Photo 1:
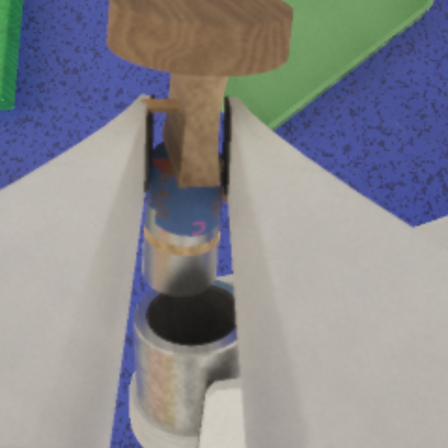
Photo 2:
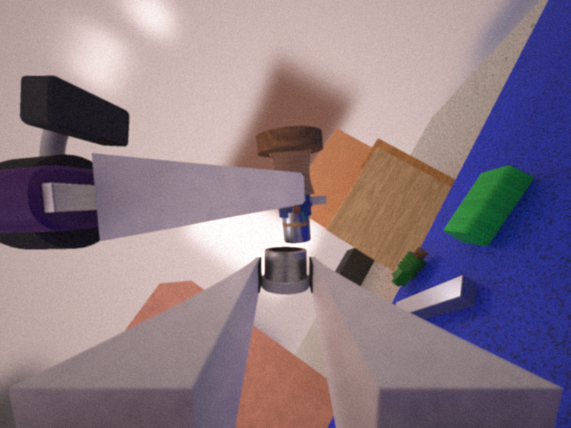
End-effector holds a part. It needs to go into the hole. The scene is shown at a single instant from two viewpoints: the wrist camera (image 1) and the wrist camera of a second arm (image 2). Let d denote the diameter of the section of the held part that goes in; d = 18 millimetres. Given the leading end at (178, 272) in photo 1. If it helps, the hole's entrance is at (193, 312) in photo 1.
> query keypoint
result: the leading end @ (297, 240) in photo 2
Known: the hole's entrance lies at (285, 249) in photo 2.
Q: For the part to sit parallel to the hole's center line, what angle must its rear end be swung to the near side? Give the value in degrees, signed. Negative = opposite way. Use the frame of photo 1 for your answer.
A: -4

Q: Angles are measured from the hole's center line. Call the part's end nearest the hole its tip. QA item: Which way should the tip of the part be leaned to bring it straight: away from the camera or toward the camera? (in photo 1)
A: The tip should be leaned 4° toward the camera.

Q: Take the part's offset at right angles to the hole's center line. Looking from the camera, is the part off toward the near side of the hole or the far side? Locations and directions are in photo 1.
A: Far side

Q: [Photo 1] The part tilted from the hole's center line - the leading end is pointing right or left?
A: left
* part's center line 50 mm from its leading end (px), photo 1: (195, 73)
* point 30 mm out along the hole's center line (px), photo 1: (190, 185)
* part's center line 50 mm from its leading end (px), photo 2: (291, 162)
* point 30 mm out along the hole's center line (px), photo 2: (285, 202)
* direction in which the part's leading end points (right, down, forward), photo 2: [0.09, 0.99, 0.10]
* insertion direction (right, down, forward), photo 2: [0.00, 1.00, 0.01]
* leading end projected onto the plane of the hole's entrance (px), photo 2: (297, 248)
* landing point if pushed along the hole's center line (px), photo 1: (179, 292)

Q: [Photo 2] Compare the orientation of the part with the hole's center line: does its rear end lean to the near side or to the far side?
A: near side

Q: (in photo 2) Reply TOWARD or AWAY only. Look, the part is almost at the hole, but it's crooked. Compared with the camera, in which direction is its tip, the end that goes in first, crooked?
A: AWAY
